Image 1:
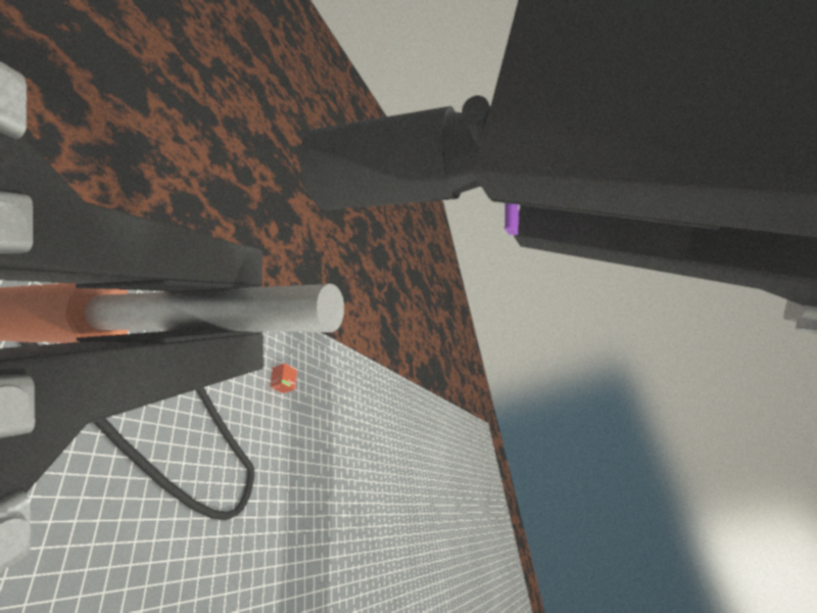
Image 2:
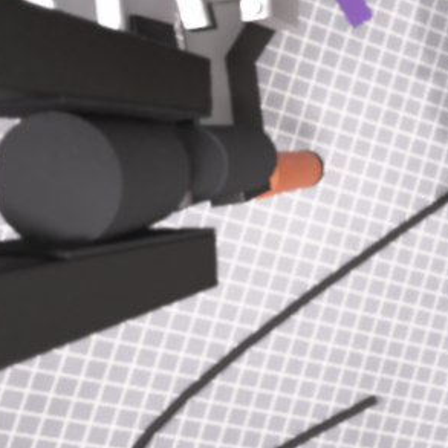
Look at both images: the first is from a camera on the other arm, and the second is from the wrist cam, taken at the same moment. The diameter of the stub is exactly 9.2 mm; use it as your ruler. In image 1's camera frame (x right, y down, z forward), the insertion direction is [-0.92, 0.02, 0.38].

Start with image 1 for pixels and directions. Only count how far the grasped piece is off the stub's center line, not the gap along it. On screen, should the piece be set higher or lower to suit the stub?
lower

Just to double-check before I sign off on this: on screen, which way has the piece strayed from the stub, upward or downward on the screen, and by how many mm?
Upward, 25.5 mm

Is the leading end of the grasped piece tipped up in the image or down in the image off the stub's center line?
up

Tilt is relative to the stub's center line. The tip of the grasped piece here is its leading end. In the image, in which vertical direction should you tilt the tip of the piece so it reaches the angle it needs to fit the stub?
Down

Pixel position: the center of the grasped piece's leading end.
(321, 170)

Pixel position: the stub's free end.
(331, 308)

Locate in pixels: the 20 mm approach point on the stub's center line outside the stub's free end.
(428, 306)

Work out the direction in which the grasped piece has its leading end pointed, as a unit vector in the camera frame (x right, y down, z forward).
[-0.93, -0.01, 0.36]

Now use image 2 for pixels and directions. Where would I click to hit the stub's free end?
(140, 190)

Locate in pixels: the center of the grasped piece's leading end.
(246, 157)

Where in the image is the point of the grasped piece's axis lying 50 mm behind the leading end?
(95, 176)

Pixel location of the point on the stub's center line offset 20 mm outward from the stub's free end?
(81, 198)

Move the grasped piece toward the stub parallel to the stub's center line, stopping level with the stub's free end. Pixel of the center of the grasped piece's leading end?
(248, 157)

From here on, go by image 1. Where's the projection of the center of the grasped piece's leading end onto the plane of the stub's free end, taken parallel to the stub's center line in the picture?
(316, 171)
